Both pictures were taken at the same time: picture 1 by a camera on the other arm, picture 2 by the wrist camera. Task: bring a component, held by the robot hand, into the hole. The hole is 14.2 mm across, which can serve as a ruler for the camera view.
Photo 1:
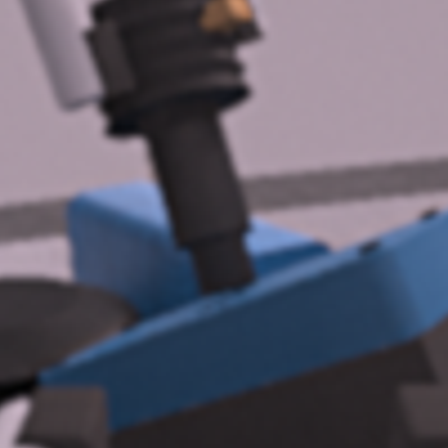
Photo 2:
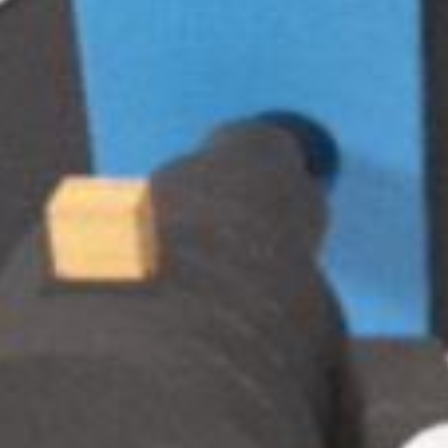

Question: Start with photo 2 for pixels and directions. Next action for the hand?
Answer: Tilt the component's tail end 10 deg to the right, pivoting on its leading end. Move the component 4 mm to the right. Then guide it straight in.
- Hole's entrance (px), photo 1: (221, 301)
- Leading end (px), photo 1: (230, 290)
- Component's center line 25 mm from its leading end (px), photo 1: (200, 187)
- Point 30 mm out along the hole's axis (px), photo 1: (169, 179)
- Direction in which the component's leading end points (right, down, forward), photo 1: [0.28, 0.96, -0.05]
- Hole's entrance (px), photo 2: (281, 165)
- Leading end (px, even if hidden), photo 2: (250, 166)
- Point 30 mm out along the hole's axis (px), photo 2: (283, 286)
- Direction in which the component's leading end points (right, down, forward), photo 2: [0.24, -0.45, 0.86]
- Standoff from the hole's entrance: 1 mm
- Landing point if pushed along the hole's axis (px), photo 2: (250, 162)
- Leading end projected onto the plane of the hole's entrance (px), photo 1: (232, 295)
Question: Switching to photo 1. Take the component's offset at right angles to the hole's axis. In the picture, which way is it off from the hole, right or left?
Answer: right
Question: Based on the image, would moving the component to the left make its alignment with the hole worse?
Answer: No
